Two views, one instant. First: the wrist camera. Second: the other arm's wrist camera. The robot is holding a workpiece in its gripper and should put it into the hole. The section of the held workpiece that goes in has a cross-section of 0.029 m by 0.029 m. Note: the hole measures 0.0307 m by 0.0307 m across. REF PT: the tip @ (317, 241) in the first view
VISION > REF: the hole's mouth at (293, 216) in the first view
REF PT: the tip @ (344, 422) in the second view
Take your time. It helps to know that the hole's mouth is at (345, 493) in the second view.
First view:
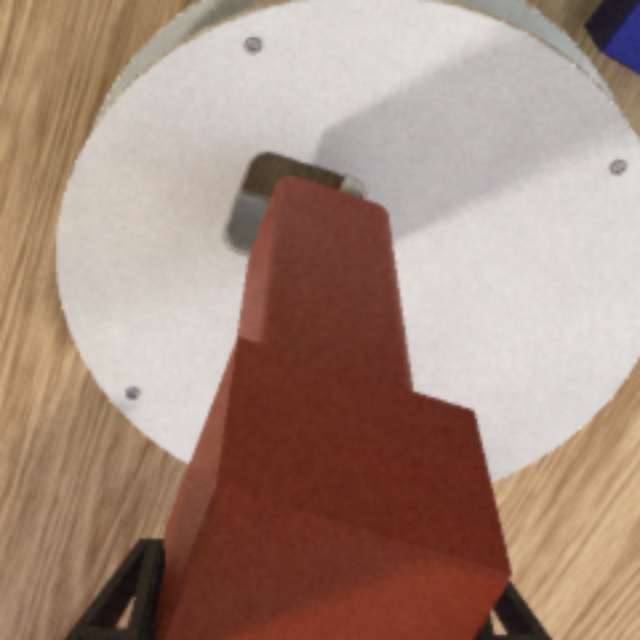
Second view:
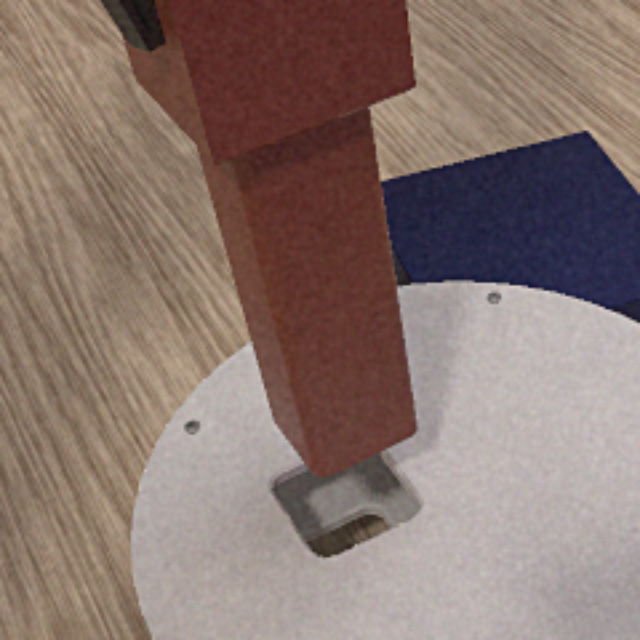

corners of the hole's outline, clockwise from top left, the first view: (256, 149), (369, 185), (328, 278), (221, 245)
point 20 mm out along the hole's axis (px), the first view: (291, 256)
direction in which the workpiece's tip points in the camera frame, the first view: [0.03, -0.38, 0.92]
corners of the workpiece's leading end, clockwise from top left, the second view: (268, 414), (368, 368), (423, 431), (318, 482)
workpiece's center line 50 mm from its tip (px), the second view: (308, 255)
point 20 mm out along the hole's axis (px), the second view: (338, 442)
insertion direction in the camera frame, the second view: [0.05, 0.63, 0.77]
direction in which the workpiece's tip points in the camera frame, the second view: [0.12, 0.68, 0.72]
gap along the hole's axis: 18.9 mm
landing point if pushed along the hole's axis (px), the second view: (350, 471)
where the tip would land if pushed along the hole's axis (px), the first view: (318, 203)
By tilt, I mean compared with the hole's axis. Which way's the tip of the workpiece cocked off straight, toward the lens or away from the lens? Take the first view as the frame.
Away
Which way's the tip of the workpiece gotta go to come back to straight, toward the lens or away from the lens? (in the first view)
Toward
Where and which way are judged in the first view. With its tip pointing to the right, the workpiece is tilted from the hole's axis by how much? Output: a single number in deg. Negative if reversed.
0
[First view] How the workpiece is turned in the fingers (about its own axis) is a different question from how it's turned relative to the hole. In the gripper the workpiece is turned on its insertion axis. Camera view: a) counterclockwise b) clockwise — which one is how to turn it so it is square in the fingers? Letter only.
a
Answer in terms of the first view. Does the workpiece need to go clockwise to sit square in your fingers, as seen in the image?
No
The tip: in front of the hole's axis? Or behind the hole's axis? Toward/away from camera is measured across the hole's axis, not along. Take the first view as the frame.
in front
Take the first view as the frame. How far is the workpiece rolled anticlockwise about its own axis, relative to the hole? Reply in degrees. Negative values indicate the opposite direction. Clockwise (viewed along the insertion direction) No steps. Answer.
0
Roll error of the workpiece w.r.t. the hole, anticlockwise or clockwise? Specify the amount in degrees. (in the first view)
0 deg
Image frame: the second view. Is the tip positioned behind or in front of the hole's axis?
behind
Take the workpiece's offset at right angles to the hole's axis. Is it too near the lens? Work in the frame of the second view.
No
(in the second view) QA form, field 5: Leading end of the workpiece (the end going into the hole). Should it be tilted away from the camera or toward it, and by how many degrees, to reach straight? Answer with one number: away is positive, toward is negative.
5°
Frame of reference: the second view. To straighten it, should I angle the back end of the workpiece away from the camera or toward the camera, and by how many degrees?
Toward the camera, 5 degrees
